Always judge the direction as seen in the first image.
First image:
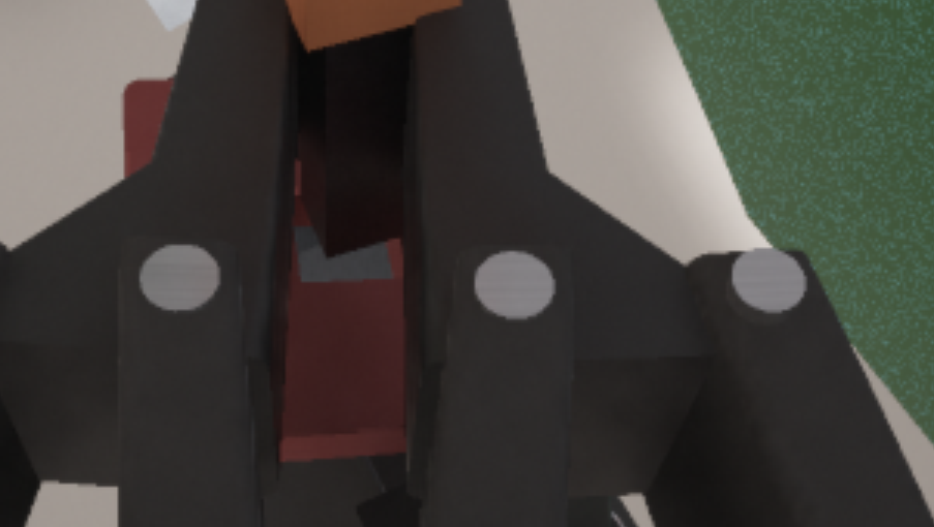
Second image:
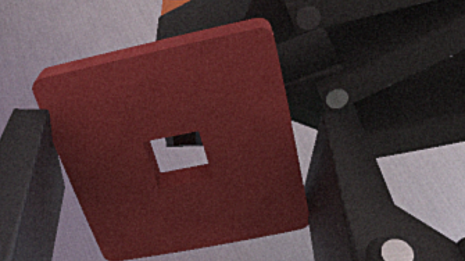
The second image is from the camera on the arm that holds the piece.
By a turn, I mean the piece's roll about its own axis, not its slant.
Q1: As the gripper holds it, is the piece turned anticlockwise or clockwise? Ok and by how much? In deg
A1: 15.5 degrees clockwise
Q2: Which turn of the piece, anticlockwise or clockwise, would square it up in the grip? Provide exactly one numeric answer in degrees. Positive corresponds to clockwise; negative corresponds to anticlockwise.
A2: -15.5
